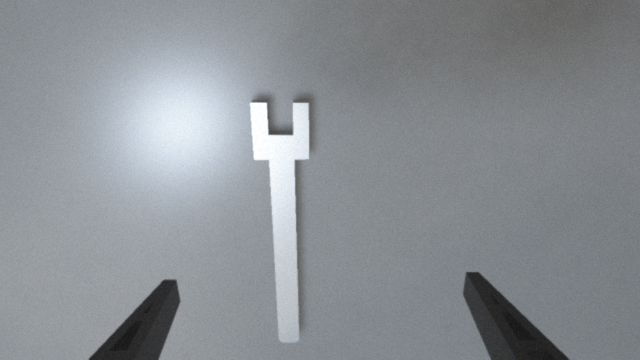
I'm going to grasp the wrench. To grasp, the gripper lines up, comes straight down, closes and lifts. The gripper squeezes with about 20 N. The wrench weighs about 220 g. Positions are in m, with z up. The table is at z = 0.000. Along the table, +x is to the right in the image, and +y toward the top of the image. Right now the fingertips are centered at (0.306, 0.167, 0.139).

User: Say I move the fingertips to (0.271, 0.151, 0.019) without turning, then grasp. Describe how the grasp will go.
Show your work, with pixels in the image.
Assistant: Open fingertips: (180, 183) and (339, 179)
Their height above the table: 0.019 m
Way in: clear.
Between the pads: nothing. They close 0.010 m short of it.
Answer: The fingers miss it, and close on air.

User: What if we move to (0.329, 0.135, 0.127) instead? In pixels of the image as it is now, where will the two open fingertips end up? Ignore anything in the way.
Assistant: (257, 336) and (503, 330)

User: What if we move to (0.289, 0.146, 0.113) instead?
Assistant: (160, 291) and (395, 285)

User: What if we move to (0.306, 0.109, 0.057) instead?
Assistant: (233, 279) and (404, 274)
